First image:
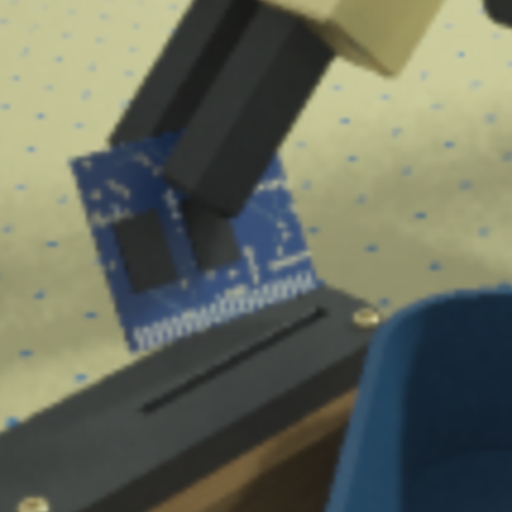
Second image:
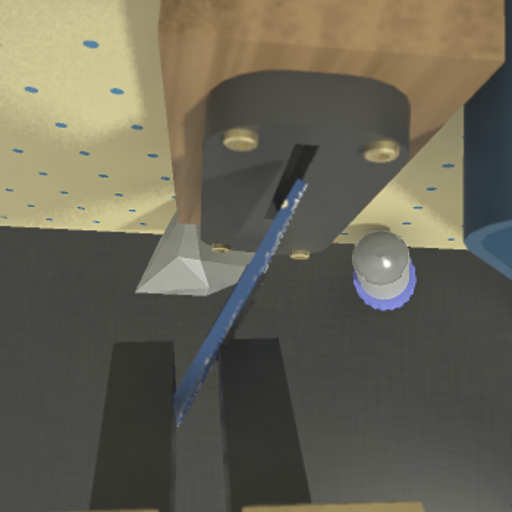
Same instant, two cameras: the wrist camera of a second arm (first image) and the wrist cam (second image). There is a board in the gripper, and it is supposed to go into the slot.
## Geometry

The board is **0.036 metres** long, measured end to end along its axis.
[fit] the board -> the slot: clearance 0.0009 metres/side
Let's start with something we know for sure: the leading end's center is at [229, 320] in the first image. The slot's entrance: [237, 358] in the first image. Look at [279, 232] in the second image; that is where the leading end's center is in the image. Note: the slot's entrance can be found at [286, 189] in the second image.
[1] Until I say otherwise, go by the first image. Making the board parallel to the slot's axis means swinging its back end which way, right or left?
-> right

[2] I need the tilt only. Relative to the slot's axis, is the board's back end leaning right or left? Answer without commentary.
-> left

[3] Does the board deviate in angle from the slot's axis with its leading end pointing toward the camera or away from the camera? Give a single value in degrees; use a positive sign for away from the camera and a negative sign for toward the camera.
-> -25

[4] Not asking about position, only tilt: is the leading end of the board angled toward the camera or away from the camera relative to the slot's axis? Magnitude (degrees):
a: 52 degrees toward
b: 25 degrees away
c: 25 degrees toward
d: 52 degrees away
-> c

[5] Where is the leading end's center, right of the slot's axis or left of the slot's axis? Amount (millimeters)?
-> 0.2 mm left

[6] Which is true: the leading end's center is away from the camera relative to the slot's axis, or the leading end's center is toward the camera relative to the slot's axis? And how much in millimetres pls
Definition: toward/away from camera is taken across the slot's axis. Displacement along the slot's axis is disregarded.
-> 0.9 mm away

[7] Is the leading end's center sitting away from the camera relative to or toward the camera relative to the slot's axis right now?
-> away
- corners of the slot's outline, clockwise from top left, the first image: [135, 407], [319, 306], [331, 312], [146, 414]
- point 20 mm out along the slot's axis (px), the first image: [219, 265]
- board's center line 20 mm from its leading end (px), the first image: [196, 216]
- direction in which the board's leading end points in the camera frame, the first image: [0.29, 0.95, 0.07]
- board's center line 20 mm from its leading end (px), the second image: [224, 329]
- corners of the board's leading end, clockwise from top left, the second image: [298, 178], [307, 183], [266, 270], [259, 266]
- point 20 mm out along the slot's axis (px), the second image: [280, 301]
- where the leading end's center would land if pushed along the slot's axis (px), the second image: [282, 189]
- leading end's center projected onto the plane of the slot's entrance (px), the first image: [235, 355]

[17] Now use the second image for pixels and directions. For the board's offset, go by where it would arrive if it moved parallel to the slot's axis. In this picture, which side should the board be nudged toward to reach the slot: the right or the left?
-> It should be nudged toward the right.
